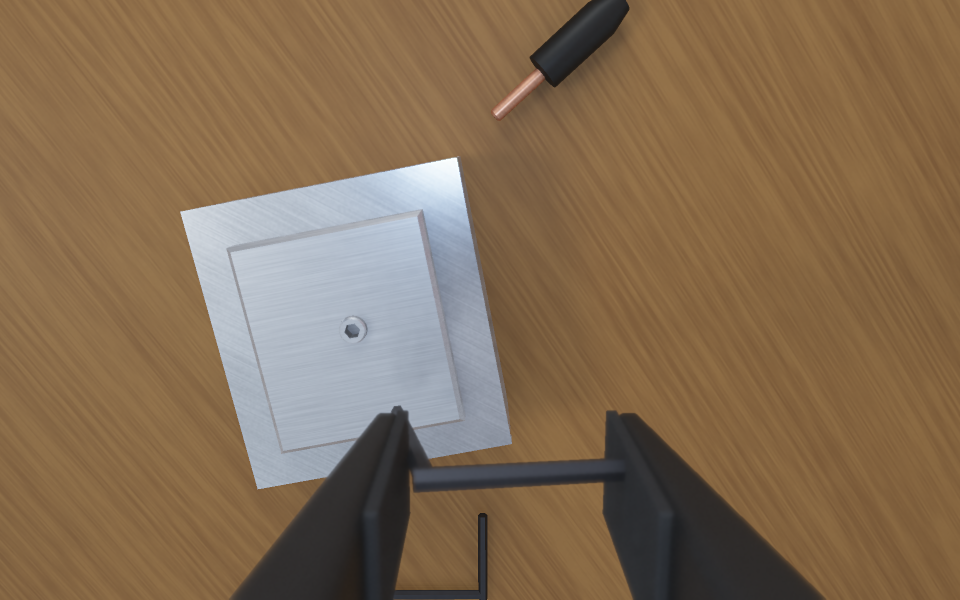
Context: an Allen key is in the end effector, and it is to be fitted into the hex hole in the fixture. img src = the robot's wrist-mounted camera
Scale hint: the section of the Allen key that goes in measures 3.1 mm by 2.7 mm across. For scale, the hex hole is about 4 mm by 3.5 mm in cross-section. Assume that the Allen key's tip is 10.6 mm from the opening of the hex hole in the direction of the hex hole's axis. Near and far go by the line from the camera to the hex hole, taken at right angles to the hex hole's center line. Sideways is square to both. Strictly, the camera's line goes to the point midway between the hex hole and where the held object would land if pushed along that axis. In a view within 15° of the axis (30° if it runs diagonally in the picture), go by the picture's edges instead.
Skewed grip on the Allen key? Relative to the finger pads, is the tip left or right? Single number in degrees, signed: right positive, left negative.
-9

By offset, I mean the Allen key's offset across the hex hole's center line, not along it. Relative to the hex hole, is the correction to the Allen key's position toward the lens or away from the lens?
Toward the lens

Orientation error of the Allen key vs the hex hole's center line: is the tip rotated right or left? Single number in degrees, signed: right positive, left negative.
-2

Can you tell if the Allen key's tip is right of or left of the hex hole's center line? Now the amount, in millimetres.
Right, 18.2 mm

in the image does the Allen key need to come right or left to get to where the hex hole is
left

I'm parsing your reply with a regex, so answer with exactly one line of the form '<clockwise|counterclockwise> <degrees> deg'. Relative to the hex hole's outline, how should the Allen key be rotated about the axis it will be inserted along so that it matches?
counterclockwise 11 deg

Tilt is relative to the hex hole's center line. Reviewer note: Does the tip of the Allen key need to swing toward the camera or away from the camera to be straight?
The tip needs to swing 18° toward the camera.

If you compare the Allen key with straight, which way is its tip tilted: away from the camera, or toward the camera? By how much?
Away from the camera, 18 degrees

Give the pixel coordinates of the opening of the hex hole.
(352, 331)

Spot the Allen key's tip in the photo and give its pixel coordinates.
(397, 411)

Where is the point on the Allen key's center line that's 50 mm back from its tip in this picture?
(410, 441)

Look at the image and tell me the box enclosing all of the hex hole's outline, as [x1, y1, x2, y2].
[344, 323, 359, 338]

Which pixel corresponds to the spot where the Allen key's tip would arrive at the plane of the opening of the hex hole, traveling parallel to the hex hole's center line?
(402, 396)

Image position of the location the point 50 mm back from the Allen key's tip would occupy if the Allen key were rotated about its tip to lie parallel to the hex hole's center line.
(363, 518)
